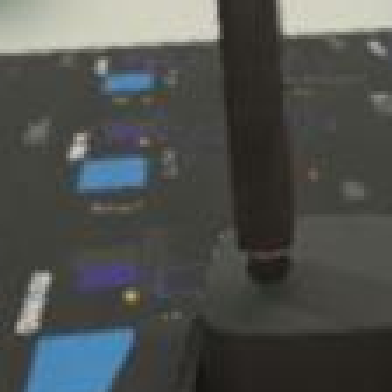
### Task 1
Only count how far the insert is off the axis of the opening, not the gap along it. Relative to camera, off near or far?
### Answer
Near
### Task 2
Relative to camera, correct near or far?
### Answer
Far
